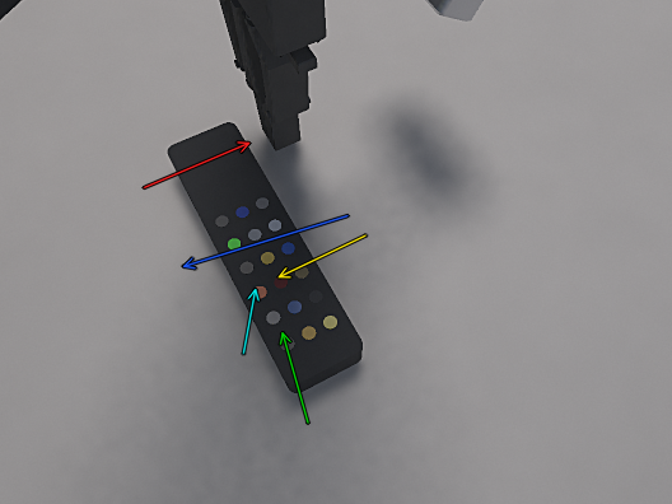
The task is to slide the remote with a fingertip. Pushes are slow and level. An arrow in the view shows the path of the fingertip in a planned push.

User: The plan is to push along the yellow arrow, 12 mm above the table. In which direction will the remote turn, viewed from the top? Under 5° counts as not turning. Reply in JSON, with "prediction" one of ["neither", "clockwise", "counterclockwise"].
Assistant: {"prediction": "clockwise"}
